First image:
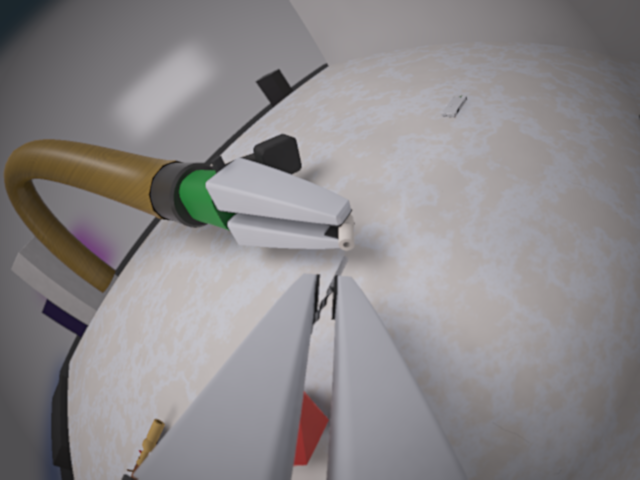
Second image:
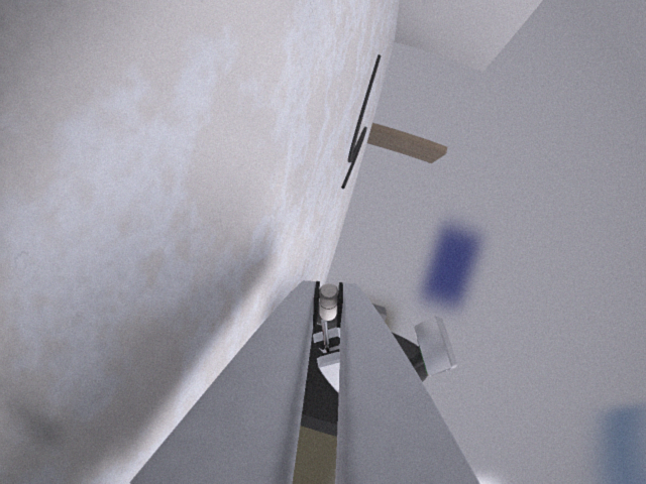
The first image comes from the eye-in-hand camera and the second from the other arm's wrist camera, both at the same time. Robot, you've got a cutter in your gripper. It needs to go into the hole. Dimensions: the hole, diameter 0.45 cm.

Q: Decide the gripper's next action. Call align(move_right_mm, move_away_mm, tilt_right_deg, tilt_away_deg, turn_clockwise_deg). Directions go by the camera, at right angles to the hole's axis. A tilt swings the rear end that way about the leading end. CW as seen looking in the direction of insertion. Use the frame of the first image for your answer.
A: align(0.3, -2.1, 19, 2, 0)
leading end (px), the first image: [346, 258]
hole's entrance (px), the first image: [346, 244]
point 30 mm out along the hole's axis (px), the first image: [346, 288]
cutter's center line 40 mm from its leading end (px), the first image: [316, 317]
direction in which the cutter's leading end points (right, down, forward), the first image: [0.41, -0.62, 0.67]
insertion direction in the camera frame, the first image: [0.09, -0.69, 0.72]
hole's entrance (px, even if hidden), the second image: [328, 312]
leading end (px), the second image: [324, 319]
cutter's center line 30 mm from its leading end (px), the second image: [327, 350]
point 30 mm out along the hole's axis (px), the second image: [327, 332]
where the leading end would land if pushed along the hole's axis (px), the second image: [324, 313]
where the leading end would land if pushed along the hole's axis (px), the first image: [346, 247]
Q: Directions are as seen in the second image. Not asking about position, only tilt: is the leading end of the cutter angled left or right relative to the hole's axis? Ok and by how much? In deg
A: left, 4 deg
